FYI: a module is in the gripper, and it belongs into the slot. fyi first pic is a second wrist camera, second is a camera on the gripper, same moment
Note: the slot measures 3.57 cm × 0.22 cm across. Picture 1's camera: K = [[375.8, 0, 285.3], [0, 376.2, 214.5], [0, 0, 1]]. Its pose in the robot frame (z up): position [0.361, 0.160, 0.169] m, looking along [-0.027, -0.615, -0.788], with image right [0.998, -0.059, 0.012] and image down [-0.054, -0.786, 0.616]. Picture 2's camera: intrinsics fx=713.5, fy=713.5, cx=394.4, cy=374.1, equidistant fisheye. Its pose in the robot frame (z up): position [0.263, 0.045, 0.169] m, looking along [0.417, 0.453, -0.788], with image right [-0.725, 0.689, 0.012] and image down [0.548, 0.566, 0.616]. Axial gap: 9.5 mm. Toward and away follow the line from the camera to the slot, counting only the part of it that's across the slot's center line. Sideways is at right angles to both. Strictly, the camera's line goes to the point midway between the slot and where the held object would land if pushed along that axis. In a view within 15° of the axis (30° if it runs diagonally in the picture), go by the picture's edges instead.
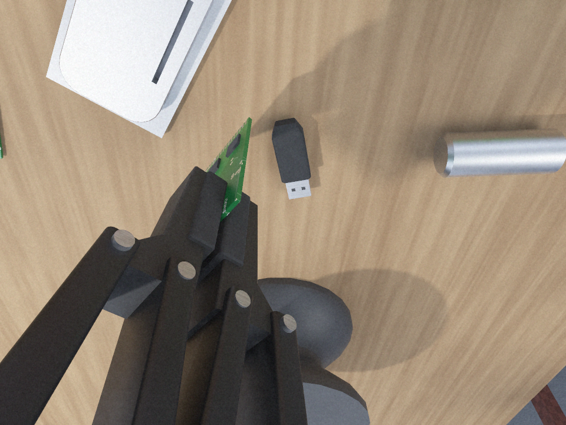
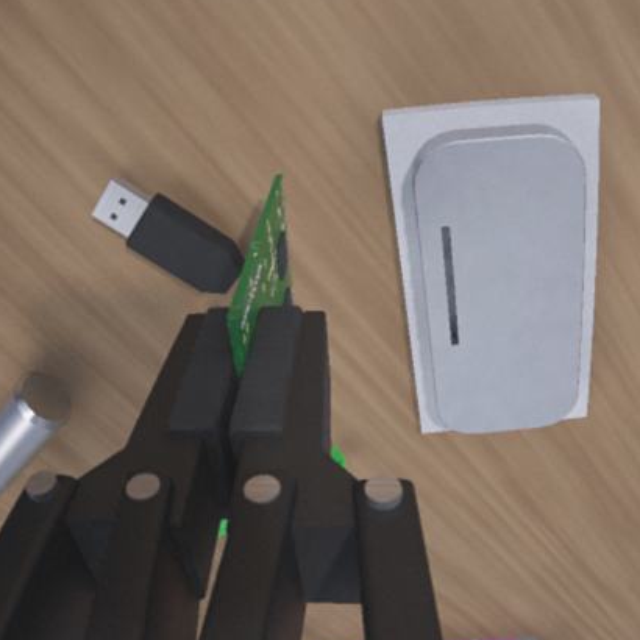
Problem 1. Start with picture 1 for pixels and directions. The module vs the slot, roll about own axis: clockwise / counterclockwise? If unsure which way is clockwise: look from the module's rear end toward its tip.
clockwise
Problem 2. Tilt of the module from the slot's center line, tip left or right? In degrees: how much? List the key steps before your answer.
Tip at [226, 147]
20 mm back along its center line: [220, 171]
If it were straight, that would be at [220, 171]
The difference has a component of 0.0 px right
At about 2.6 px/mm, that's 0.0 / 2.6 = 0.0 mm
Its rear end leans asin(0.0 / 20) = 0° that way
Final answer: 0°
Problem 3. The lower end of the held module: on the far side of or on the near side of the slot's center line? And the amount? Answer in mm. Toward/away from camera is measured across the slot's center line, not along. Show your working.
Picture 1: tip at [226, 147], slot at [171, 44]
Picture 2: tip at [285, 244], slot at [450, 288]
Let g be the gap along the axis, d the offset away from picture 1's camera, and s the offset to the right in picture 1
s ≈ 35.8 mm
In picture 1 it looks 14.9 mm out along the axis: 0.34 g + 0.89 d - 0.3 s = 14.9
In picture 2 it looks -16.1 mm out along the axis: 0.52 g - 0.85 d + 0.01 s = -16.1
Solving: g = 9.5 mm, d = 25.2 mm
Final answer: 25.2 mm to the far side
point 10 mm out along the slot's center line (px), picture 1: [165, 51]
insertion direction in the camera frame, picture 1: [-0.01, -0.62, 0.79]
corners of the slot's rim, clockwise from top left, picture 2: [440, 226], [449, 226], [459, 344], [451, 345]
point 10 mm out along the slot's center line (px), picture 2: [453, 310]
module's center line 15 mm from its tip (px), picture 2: [277, 276]
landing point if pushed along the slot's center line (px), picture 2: [290, 226]
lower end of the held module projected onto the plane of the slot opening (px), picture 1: [228, 137]
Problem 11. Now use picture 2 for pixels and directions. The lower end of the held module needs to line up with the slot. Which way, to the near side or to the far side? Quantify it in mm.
16.5 mm to the far side
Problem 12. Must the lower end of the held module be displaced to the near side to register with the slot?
no
